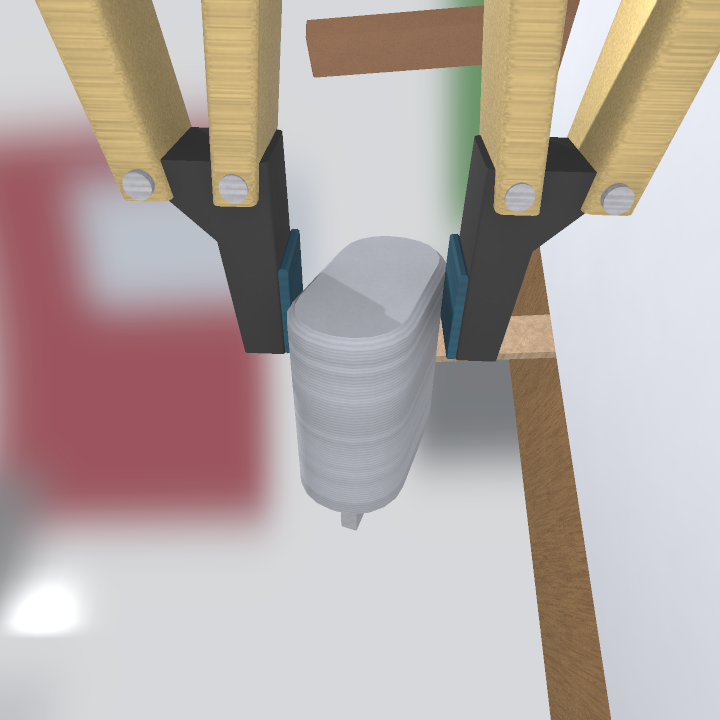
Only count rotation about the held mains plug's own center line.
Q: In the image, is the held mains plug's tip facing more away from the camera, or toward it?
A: away
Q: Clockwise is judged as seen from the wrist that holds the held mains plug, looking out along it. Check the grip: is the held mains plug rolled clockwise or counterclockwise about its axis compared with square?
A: clockwise
